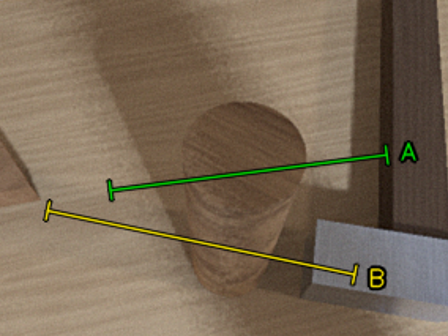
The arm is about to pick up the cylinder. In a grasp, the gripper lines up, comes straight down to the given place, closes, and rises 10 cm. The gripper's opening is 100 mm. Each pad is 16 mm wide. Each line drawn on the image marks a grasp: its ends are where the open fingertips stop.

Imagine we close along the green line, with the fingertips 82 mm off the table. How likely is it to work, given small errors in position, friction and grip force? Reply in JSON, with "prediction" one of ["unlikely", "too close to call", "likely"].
{"prediction": "likely"}
